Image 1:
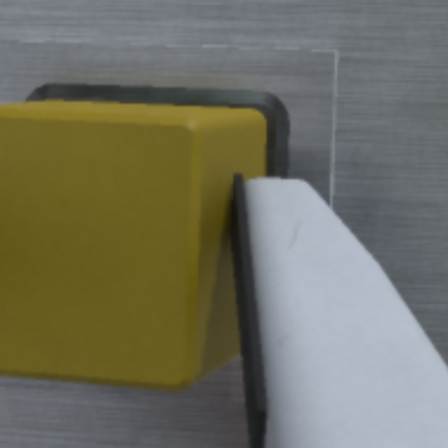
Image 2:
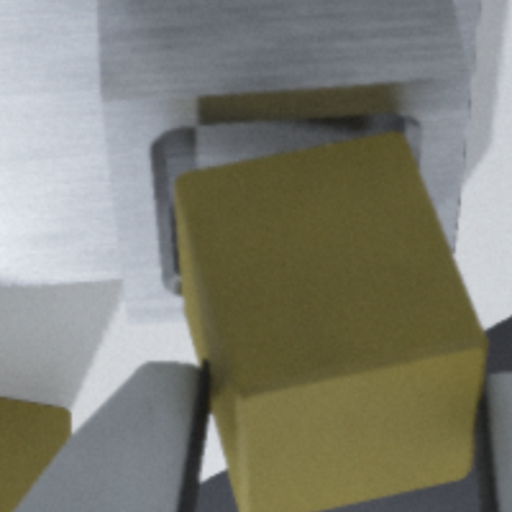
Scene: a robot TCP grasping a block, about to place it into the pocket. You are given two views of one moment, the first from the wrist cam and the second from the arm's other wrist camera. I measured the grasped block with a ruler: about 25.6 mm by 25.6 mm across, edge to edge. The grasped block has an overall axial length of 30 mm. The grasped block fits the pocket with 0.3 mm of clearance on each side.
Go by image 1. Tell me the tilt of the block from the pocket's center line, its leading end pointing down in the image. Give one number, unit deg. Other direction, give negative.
0
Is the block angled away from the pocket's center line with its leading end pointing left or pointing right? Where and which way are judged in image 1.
Right
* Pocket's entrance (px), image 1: (151, 220)
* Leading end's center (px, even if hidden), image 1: (148, 222)
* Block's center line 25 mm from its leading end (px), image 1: (78, 243)
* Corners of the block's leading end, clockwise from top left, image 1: (46, 106), (261, 116), (253, 341), (39, 324)
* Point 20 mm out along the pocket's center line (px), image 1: (129, 238)
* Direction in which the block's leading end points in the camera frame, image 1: [0.32, -0.01, 0.95]
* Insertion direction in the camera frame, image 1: [0.17, -0.02, 0.99]
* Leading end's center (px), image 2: (289, 223)
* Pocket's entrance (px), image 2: (287, 209)
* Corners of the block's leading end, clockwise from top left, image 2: (178, 172), (397, 130), (389, 269), (189, 310)
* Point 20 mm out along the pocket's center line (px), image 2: (304, 354)
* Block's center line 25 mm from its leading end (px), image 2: (350, 403)
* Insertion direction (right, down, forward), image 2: [-0.09, -0.78, 0.62]
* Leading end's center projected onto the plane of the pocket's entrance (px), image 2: (287, 209)
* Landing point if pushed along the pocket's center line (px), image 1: (150, 220)
